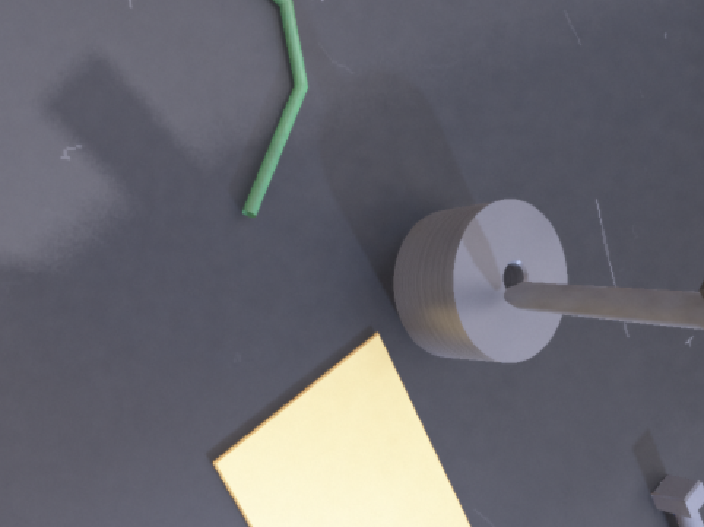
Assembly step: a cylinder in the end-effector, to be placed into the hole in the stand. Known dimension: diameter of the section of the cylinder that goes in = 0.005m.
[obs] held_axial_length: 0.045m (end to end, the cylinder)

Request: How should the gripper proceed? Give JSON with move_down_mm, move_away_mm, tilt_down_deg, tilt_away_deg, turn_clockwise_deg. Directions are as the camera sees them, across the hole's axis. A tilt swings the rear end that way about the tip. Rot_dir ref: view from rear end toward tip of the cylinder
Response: {"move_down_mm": -3.0, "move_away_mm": 3.4, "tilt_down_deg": -5, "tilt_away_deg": 4, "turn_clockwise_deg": 0}

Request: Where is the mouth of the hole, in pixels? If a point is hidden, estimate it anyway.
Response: (515, 277)

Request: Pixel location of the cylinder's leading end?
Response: (509, 294)

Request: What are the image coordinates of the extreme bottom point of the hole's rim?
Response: (516, 293)

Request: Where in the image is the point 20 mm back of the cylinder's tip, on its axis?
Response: (617, 303)

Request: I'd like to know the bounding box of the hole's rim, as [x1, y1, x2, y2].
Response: [505, 262, 526, 293]

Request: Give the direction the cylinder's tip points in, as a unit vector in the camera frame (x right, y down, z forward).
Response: [-0.37, -0.10, 0.92]

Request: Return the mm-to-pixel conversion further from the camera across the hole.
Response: 3.8

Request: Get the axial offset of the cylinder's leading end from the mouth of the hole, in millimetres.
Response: 1.4

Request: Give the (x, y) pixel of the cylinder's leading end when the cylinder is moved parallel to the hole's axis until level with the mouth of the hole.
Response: (502, 295)

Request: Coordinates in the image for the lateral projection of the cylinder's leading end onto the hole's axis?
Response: (522, 277)

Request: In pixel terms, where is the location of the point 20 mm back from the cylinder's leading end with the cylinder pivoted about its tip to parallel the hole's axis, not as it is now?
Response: (623, 292)

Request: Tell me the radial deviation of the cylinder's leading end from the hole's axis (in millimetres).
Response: 4.6
